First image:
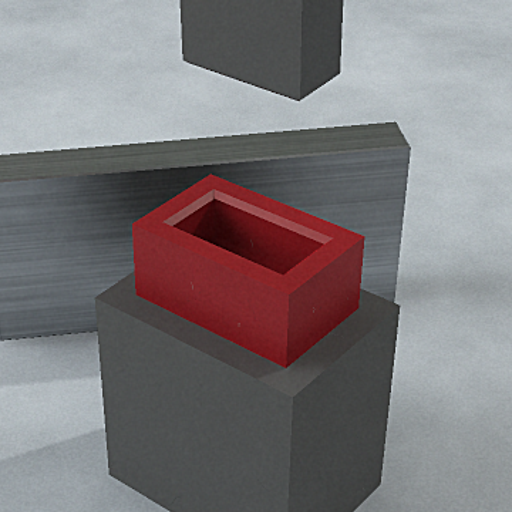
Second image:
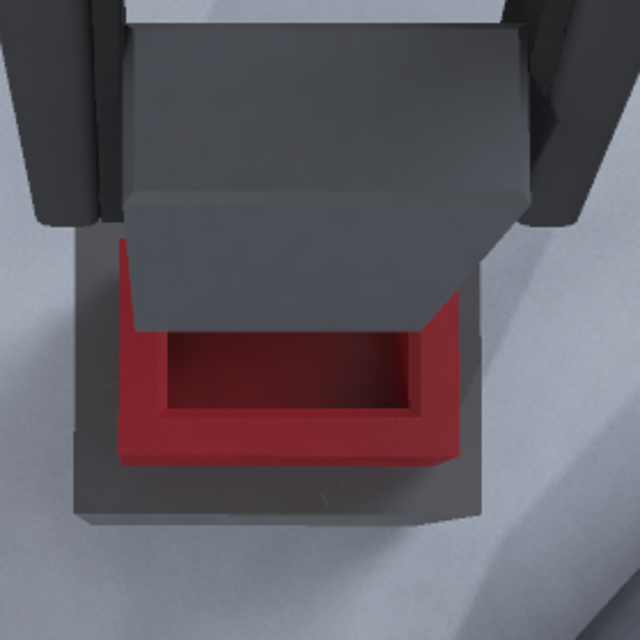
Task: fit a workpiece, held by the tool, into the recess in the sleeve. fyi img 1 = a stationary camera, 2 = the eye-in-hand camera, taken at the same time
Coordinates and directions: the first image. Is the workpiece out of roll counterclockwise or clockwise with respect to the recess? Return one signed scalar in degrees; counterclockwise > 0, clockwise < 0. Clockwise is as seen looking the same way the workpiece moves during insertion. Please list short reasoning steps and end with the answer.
Across its leading end, its midline runs from (206, 52) to (316, 89)
Matched to the recess, that would run from (206, 52) to (316, 89)
So it's rolled about 0°
=> 0
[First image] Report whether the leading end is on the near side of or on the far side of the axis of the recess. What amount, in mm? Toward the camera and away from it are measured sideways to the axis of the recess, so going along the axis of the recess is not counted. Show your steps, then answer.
Leading end at (260, 70), recess at (246, 230)
Gap along the axis ≈ 43.7 mm
Pushed straight in, it lands at (256, 241)
Its miss has a component of 11.4 px to the near side
Scale that way ≈ 2.3 px/mm
Offset = 11.4 / 2.3 = 5.0 mm
=> 5.0 mm to the near side
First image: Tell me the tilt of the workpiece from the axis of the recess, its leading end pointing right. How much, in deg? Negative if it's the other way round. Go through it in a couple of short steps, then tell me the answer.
Leading end at (260, 70)
10 mm back along its center line: (260, 26)
If it were straight, that would be at (261, 25)
The difference has a component of 1.0 px left
At about 4.8 px/mm, that's 1.0 / 4.8 = 0.2 mm
Its upper end leans asin(0.2 / 10) = 1° that way, so its leading end points right
=> 1
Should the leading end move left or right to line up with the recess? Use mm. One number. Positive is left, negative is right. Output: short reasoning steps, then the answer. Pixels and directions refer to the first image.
Leading end at (260, 70), recess at (246, 230)
Gap along the axis ≈ 43.7 mm
Pushed straight in, it lands at (256, 241)
Its miss has a component of 10.1 px right
Scale that way ≈ 4.22 px/mm
Offset = 10.1 / 4.22 = 2.4 mm
=> 2.4
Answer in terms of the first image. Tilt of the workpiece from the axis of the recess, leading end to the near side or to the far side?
far side
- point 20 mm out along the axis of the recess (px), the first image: (247, 156)
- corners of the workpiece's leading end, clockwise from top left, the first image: (188, 63), (224, 41), (334, 77), (299, 101)
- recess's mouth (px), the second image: (289, 347)
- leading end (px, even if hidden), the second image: (277, 268)
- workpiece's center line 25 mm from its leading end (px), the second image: (296, 208)
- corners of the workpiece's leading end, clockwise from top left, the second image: (143, 212), (410, 212), (411, 325), (143, 325)
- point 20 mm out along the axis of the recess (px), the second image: (302, 324)
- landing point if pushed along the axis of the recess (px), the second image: (253, 329)
